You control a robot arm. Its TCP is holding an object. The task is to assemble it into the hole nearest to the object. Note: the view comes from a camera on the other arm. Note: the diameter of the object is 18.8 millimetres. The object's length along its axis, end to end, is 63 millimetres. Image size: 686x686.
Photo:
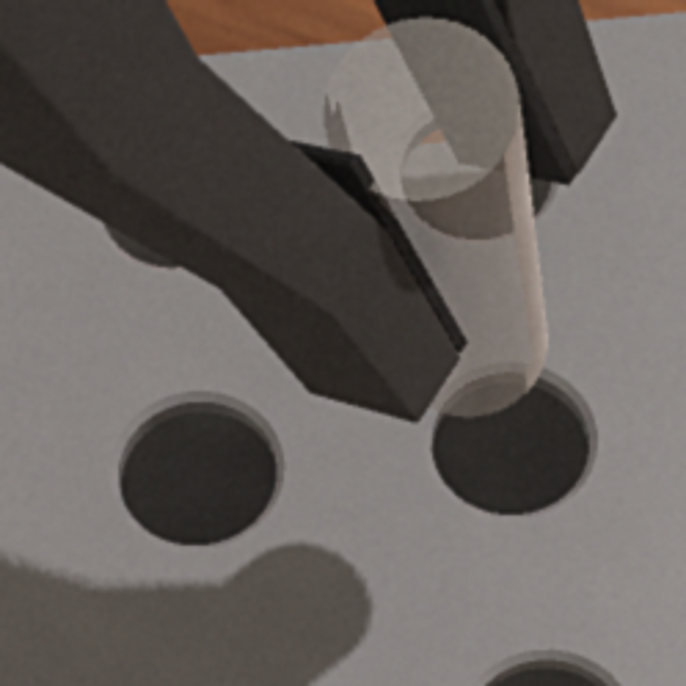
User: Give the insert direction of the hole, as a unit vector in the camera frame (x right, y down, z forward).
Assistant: [0.00, 0.33, 0.94]

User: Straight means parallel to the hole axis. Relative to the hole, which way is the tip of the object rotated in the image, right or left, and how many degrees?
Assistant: Right, 4 degrees

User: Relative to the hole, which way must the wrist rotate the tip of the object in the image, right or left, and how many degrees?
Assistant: Left, 4 degrees

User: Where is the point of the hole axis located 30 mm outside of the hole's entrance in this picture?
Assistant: (516, 334)

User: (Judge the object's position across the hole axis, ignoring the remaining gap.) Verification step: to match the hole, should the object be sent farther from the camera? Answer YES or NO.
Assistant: YES

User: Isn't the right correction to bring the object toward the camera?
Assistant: No

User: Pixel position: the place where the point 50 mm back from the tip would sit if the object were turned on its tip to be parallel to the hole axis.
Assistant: (474, 106)

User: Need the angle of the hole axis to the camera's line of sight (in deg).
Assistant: 27 deg

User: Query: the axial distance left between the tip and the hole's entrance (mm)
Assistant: 44 mm

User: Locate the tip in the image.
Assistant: (470, 345)

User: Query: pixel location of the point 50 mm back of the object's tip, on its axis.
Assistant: (433, 168)

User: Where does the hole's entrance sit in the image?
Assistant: (510, 439)

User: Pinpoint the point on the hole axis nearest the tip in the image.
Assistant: (518, 278)

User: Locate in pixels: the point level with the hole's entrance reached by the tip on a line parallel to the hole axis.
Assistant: (468, 499)

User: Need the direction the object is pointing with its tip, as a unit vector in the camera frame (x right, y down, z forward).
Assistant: [0.09, 0.20, 0.98]

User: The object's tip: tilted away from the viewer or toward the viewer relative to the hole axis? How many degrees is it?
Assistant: Away, 8 deg

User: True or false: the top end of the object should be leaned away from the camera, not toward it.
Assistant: True
